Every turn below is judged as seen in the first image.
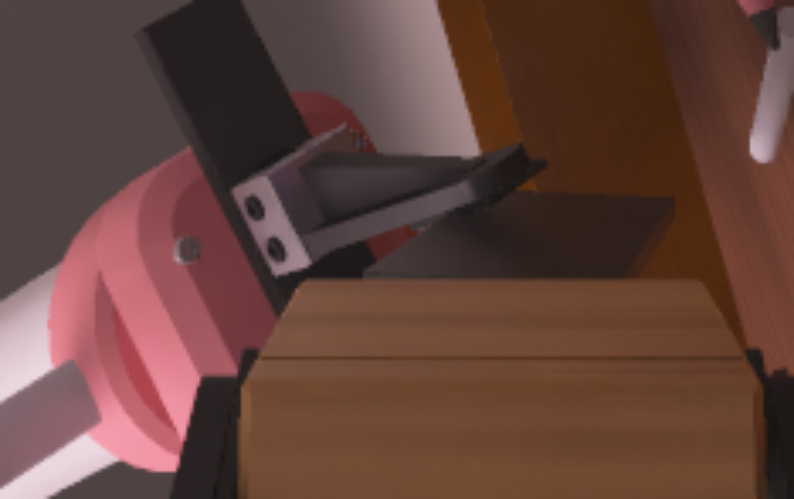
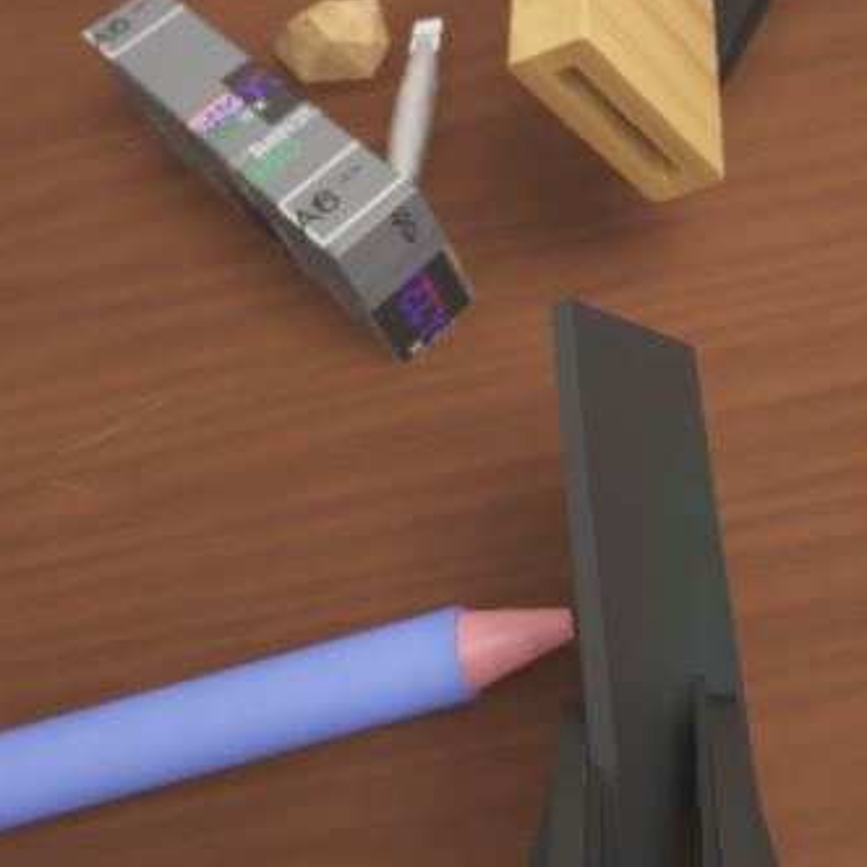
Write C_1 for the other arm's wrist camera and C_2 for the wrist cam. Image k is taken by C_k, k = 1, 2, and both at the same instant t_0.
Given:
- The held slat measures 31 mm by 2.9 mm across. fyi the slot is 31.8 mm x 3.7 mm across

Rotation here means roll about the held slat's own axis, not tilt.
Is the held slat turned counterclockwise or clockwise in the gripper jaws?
clockwise
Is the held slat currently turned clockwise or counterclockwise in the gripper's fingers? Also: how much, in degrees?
30.0° clockwise
